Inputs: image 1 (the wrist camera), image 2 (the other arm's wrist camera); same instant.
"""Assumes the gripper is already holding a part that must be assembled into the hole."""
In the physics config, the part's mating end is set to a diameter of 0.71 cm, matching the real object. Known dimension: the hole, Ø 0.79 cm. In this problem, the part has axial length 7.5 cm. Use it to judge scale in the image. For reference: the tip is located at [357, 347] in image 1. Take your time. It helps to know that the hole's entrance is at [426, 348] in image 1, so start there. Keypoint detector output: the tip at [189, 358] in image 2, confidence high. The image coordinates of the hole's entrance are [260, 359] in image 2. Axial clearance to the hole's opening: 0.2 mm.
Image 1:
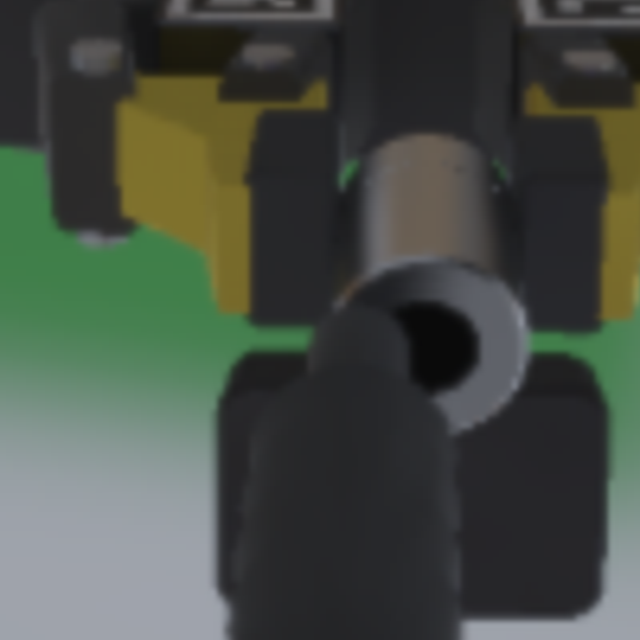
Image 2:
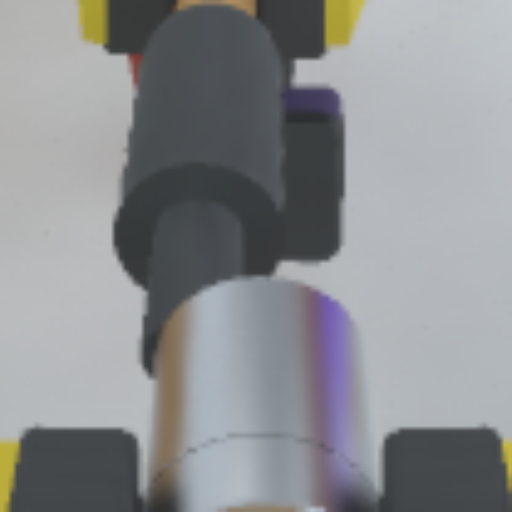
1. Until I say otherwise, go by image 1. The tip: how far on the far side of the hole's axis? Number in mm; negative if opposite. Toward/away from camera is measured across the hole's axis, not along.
0
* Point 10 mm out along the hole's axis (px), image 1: [426, 414]
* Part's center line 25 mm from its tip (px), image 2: [202, 185]
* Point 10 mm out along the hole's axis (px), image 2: [260, 281]
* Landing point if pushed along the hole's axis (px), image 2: [189, 359]
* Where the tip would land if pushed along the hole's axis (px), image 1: [357, 345]
